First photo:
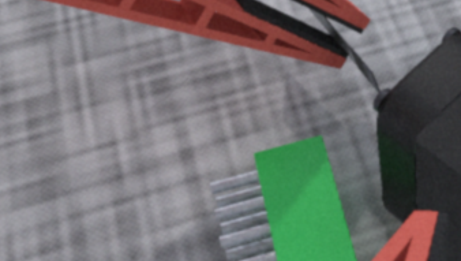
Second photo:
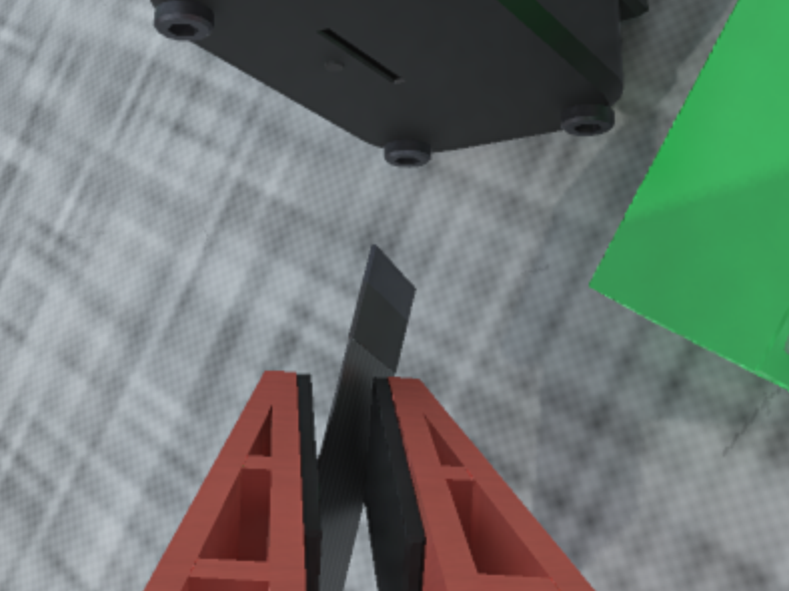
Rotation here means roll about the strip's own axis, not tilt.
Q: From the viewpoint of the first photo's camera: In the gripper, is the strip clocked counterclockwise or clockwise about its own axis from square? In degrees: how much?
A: 24 degrees clockwise
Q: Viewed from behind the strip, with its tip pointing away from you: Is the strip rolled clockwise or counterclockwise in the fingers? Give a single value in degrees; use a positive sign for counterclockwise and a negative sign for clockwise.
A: 24
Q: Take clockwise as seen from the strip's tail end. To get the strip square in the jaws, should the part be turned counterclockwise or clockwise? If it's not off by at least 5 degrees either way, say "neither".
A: Clockwise
